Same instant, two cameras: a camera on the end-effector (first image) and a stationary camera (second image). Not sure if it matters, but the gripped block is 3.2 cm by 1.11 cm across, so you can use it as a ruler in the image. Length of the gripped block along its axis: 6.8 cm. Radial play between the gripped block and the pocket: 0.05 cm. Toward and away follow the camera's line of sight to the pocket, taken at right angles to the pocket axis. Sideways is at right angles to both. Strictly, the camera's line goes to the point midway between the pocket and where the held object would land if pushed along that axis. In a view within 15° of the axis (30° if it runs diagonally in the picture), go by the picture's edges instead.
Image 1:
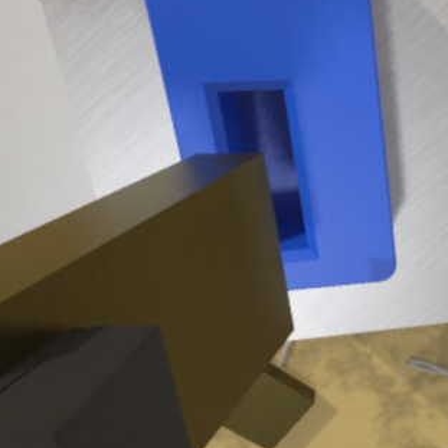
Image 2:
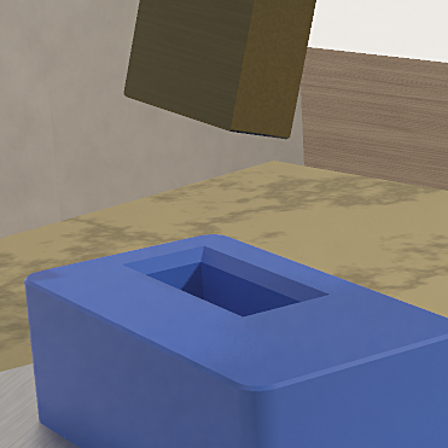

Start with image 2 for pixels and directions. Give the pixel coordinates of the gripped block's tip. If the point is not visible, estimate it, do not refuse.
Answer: (203, 117)
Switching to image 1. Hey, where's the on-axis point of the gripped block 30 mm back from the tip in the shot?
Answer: (166, 315)
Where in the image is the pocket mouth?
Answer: (264, 177)
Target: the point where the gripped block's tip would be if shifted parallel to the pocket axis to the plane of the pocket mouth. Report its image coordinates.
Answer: (260, 204)
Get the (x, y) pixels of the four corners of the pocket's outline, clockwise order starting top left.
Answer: (215, 93), (283, 90), (308, 252), (248, 257)
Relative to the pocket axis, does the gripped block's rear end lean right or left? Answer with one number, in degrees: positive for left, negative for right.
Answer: 15
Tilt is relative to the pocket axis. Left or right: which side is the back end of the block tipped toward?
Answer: Left
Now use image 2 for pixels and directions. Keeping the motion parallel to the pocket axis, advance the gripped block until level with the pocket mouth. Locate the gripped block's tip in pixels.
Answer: (213, 269)
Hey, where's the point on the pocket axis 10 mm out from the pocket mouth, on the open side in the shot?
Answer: (218, 218)
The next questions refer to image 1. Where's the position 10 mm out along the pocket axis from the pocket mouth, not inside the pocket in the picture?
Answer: (260, 191)
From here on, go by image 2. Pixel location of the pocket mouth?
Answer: (222, 278)
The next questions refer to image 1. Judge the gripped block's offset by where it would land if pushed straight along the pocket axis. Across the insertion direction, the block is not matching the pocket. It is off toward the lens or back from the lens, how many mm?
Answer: Back from the lens, 5.6 mm.
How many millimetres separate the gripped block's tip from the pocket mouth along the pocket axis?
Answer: 25.2 mm
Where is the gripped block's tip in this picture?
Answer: (248, 245)
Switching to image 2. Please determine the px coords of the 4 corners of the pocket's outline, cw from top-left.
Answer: (138, 264), (200, 250), (312, 294), (247, 311)
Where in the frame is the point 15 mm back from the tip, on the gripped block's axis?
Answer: (220, 22)
